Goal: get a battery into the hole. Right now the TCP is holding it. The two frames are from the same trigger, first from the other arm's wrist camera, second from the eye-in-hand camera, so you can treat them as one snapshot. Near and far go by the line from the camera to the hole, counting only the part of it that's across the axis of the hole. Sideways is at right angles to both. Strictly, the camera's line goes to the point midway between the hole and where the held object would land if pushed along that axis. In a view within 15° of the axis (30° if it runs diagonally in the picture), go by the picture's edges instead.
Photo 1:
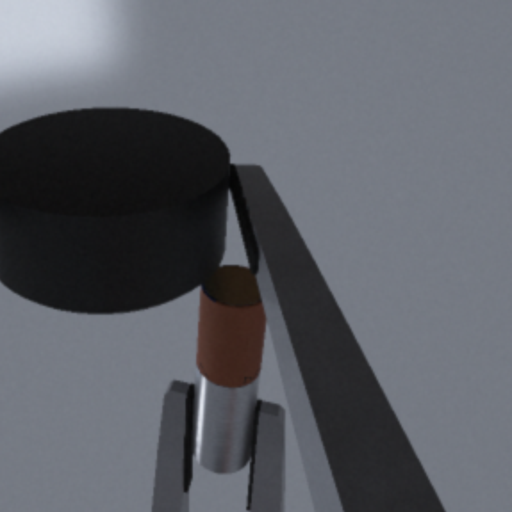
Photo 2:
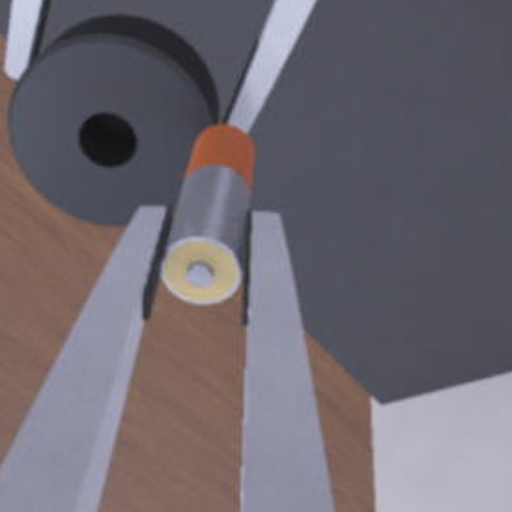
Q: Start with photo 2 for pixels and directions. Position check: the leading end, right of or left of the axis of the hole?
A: right
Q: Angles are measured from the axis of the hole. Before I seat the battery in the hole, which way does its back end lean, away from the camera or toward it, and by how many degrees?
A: Away from the camera, by 2.1 degrees.
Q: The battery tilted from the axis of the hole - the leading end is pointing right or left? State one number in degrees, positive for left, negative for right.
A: -0.5
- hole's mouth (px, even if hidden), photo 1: [105, 242]
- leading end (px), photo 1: [235, 284]
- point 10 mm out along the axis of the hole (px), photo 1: [106, 279]
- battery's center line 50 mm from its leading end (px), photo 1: [221, 448]
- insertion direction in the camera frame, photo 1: [-0.01, -0.91, -0.42]
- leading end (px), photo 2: [224, 151]
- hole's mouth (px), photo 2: [107, 140]
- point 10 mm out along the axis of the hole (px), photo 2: [98, 157]
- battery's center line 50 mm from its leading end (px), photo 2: [200, 272]
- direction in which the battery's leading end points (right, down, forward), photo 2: [0.08, -0.49, 0.87]
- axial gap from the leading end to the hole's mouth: 4.0 mm
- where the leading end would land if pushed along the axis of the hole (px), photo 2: [225, 144]
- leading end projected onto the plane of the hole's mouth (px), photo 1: [236, 268]
